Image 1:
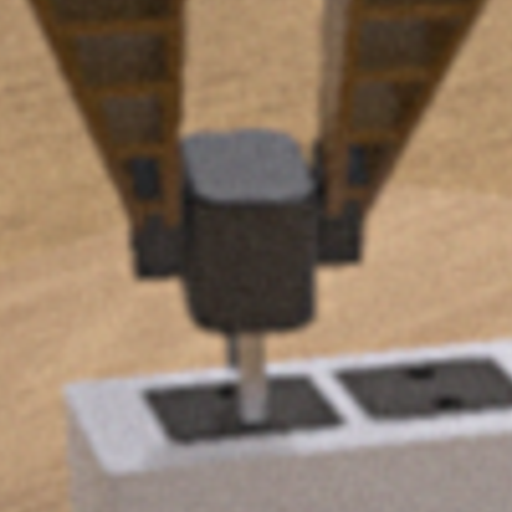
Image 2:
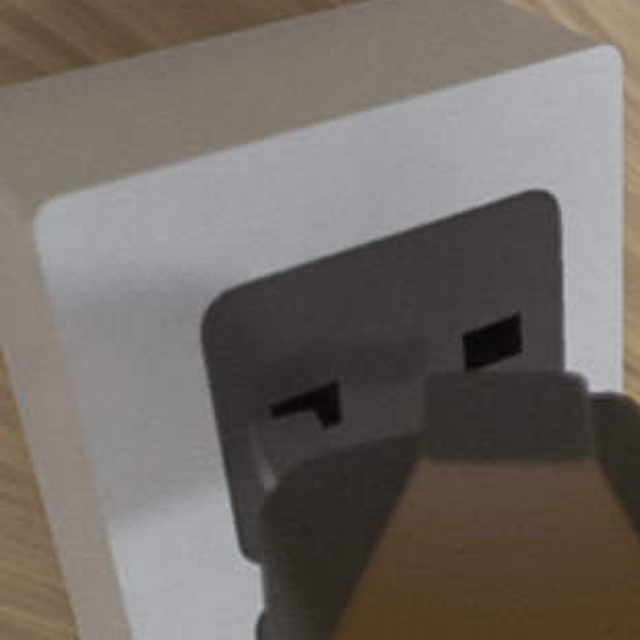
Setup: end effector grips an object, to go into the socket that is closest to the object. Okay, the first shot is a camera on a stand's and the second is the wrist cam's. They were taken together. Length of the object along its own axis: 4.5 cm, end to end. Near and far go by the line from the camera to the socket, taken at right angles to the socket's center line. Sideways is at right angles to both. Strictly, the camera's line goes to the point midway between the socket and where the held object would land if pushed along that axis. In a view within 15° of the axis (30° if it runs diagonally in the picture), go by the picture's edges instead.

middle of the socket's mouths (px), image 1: (241, 407)
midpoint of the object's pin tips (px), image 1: (243, 390)
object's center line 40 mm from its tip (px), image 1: (245, 190)
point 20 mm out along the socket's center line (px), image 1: (236, 303)
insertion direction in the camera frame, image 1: [0.00, 0.97, 0.24]
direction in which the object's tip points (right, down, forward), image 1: [-0.09, 0.92, 0.39]
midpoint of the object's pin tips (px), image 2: (388, 408)
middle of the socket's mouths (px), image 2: (403, 377)
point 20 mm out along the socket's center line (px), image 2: (511, 470)
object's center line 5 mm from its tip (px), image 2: (406, 435)
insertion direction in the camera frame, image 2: [-0.55, -0.41, 0.73]
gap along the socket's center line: 4.4 mm
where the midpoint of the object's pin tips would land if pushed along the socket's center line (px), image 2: (367, 389)
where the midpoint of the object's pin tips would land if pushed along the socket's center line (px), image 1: (244, 413)
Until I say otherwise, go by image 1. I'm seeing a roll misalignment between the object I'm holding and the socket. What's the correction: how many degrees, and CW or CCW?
3° CCW
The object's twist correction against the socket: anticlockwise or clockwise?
The twist correction is anticlockwise.
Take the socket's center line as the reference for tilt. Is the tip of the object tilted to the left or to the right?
The tip is tilted to the left.
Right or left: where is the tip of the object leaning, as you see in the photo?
left
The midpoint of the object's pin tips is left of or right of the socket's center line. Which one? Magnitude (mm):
right, 0.4 mm
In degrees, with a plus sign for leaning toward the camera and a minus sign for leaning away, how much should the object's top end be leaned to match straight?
-10°
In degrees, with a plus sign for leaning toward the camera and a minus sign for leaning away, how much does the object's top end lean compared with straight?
+10°
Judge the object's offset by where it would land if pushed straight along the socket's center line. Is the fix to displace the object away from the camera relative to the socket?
Yes
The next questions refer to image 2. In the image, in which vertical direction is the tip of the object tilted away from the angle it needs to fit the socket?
Up
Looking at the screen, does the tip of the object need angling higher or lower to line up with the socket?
Lower
